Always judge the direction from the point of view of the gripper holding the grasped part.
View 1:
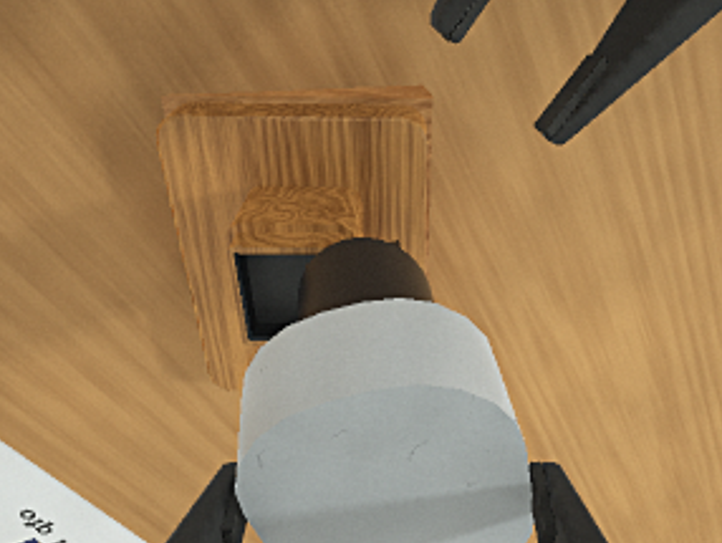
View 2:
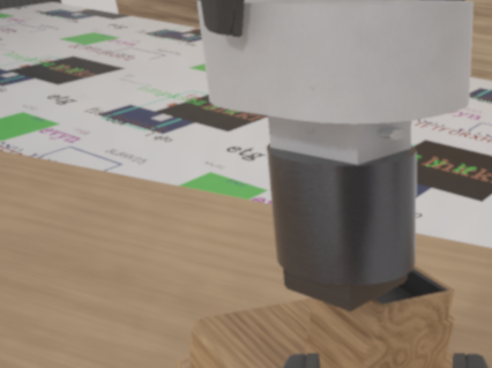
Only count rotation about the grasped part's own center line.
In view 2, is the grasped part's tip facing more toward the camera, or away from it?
away

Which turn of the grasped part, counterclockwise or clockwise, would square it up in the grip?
clockwise

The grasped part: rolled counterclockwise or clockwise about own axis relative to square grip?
counterclockwise

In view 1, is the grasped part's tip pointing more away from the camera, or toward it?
away
